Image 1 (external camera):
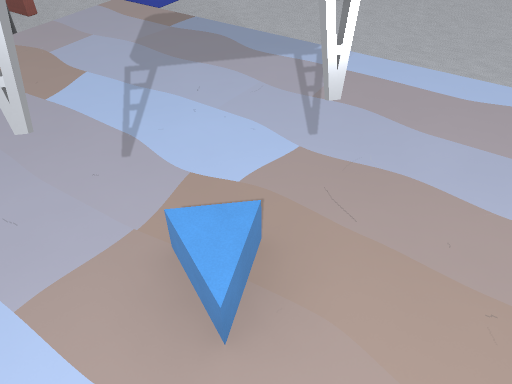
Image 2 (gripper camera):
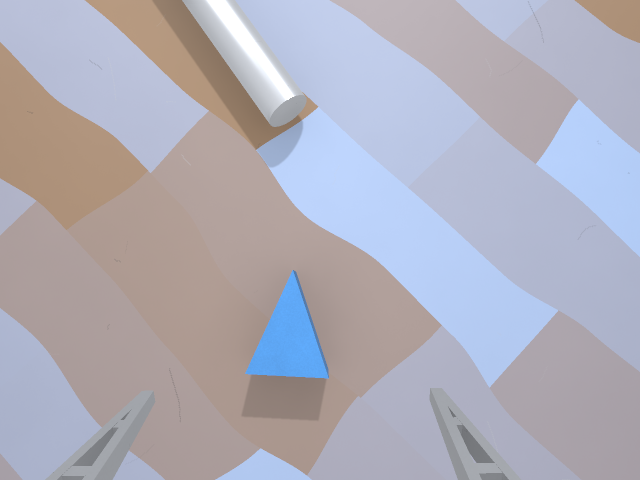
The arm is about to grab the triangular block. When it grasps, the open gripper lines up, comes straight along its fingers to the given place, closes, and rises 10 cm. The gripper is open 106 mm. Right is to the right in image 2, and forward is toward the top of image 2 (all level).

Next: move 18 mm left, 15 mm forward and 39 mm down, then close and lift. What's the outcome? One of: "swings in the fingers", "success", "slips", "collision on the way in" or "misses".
misses

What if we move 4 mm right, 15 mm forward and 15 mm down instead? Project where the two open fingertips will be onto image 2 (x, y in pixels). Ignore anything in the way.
(180, 350) and (428, 347)

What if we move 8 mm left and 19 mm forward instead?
(137, 346) and (408, 343)

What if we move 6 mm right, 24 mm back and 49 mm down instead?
(206, 419) and (418, 417)

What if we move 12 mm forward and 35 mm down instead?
(187, 351) and (409, 349)

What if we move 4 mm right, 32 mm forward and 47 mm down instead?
(204, 307) and (409, 304)

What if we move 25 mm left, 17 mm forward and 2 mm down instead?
(96, 348) and (362, 346)

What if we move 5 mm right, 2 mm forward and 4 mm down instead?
(170, 389) and (438, 387)

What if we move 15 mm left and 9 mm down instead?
(127, 390) and (387, 388)
